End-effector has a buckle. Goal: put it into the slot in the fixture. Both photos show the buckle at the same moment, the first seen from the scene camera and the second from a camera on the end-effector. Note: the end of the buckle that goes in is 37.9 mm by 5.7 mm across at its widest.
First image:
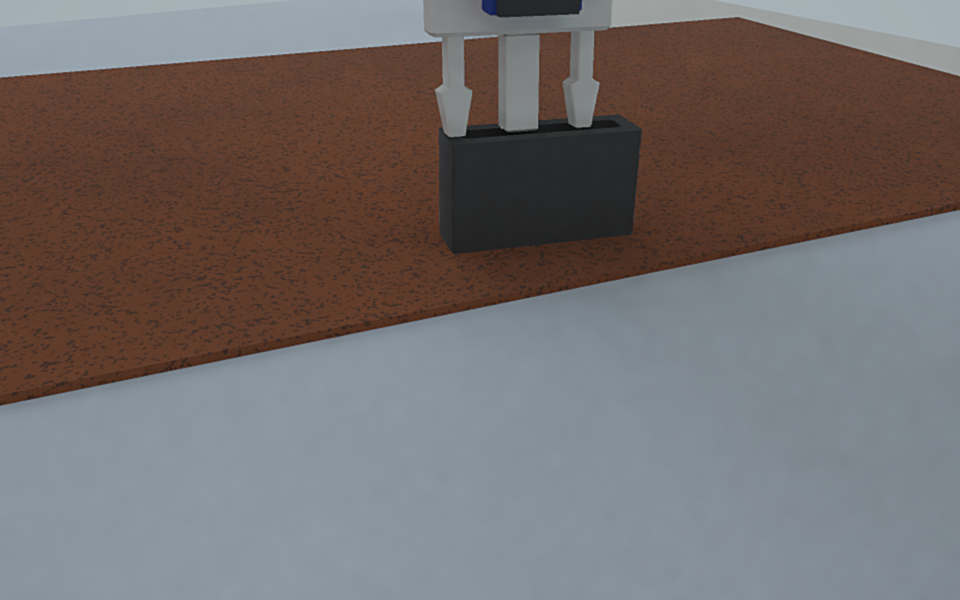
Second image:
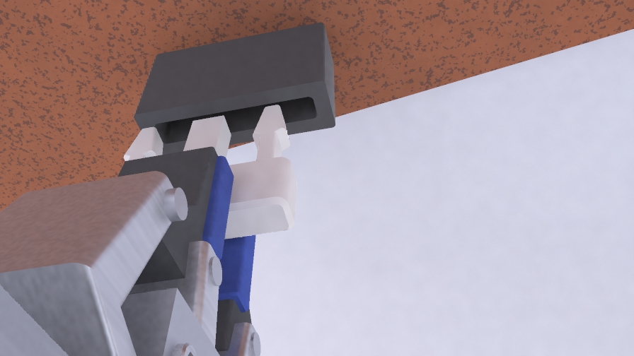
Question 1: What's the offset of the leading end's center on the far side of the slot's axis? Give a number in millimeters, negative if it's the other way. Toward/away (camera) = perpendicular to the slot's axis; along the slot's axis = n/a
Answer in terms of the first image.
-2

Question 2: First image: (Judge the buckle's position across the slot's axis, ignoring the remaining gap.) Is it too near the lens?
Yes

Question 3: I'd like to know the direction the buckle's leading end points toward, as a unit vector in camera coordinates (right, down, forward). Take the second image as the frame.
[0.02, -0.63, 0.78]

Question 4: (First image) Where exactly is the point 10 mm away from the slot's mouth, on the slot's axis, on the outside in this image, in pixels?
(542, 85)

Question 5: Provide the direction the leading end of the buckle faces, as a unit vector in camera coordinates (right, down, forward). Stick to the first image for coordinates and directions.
[0.01, 0.92, 0.38]

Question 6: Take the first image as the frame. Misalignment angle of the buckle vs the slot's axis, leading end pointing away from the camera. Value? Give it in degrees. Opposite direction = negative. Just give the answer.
-4

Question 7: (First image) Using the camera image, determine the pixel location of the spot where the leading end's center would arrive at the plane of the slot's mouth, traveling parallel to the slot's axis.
(518, 130)

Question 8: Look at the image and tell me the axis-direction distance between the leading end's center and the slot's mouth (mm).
0

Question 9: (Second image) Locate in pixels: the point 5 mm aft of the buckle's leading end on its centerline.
(209, 139)

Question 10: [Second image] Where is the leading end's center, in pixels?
(212, 126)

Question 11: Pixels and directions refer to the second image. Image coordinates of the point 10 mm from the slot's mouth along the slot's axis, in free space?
(230, 148)

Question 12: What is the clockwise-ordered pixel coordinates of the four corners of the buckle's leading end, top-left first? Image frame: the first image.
(443, 131), (582, 121), (591, 126), (449, 137)

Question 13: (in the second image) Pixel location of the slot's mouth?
(235, 121)

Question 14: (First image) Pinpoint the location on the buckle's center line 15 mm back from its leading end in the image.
(518, 62)

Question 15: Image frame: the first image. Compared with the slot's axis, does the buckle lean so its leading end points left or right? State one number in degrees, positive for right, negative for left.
1

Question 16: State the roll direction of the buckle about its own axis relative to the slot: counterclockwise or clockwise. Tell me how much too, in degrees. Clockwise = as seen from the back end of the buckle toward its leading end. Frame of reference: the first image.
0 degrees

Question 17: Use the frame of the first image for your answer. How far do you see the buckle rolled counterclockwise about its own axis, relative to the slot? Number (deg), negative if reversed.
0

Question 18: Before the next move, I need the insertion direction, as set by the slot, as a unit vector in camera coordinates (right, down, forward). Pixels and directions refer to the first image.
[-0.01, 0.89, 0.45]

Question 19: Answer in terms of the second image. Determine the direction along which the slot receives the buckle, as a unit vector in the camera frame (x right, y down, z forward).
[0.00, -0.69, 0.73]

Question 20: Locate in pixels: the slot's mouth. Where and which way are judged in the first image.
(540, 128)

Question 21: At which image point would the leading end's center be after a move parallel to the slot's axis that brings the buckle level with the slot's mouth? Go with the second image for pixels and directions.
(212, 125)

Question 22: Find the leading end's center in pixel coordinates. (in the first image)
(518, 129)
